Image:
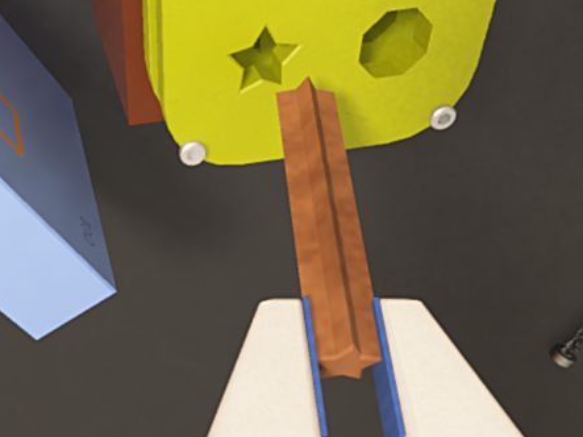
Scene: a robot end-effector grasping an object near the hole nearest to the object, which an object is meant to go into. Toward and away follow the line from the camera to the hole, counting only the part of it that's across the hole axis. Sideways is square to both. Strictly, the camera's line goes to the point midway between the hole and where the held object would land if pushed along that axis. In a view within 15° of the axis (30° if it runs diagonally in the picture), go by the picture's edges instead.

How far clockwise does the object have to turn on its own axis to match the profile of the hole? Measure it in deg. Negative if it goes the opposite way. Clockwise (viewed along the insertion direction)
-1
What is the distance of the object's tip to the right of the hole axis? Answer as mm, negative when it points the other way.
2.5
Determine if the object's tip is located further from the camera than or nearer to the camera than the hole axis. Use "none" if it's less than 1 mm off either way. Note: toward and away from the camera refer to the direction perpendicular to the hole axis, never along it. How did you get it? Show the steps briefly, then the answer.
Tip at (303,97), hole at (263,61)
Gap along the axis ≈ 8.8 mm
Pushed straight in, it lands at (288,74)
Its miss has a component of 24.3 px further from the camera
Scale that way ≈ 4.35 px/mm
Offset = 24.3 / 4.35 = 5.6 mm
Final answer: Further
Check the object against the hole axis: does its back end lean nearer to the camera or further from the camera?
Further
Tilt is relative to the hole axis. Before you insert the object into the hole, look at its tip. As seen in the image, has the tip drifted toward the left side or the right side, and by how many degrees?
The right side, 16 degrees
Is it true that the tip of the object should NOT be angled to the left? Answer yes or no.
no
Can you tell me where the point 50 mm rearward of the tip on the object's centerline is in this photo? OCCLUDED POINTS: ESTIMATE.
(339,328)
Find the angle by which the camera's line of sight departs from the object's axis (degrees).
44 deg
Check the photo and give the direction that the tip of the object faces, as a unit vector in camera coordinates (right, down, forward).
[0.02, -0.83, 0.56]
